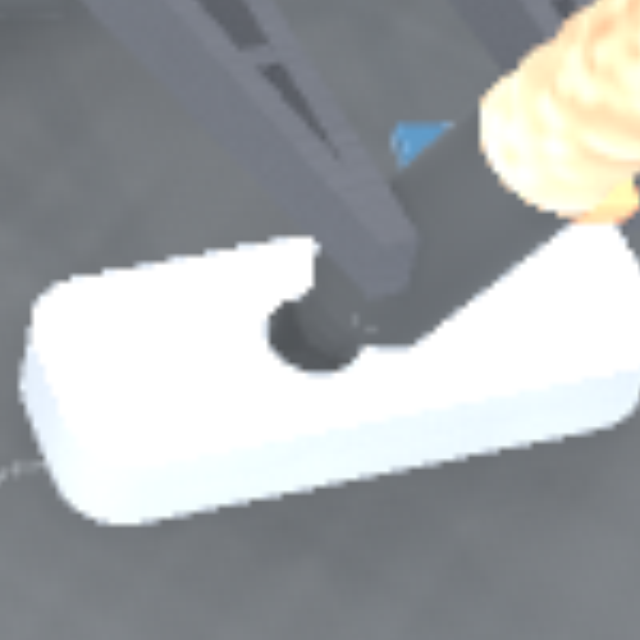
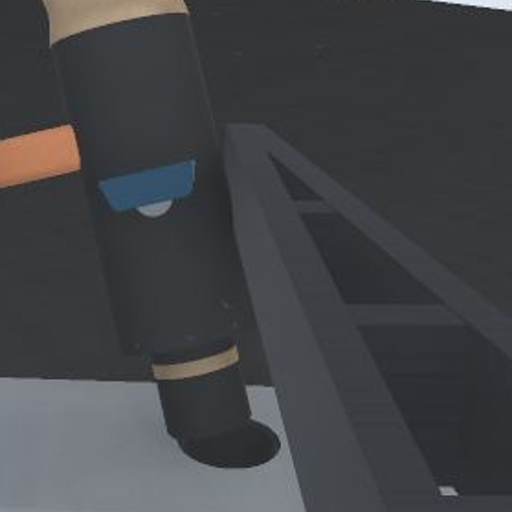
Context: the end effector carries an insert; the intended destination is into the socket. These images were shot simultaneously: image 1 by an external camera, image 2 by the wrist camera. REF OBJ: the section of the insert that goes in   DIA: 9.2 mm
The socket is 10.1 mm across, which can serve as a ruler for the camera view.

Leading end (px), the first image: (332, 321)
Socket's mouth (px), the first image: (313, 335)
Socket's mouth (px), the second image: (228, 440)
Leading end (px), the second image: (210, 426)
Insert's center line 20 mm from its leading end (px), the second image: (167, 240)
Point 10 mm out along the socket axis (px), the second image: (230, 352)
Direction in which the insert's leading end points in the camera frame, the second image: [0.22, 0.97, -0.10]
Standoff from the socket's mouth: 2 mm
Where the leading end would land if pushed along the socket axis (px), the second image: (209, 441)
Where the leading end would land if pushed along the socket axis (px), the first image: (329, 330)
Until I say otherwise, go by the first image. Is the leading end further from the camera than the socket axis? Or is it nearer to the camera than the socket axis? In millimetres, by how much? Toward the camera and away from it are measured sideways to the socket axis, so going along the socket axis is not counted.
1 mm further
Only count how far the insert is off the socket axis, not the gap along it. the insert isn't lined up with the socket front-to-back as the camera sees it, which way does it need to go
forward, toward the camera
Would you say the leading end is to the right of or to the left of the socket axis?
Right
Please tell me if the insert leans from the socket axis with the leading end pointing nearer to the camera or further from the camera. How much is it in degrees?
5° further
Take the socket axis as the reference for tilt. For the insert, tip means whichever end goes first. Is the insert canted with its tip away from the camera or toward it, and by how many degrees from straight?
Tip away from the camera, 5°
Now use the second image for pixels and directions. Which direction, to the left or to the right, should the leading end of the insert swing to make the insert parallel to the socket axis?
Left
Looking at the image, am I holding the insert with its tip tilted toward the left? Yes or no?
No
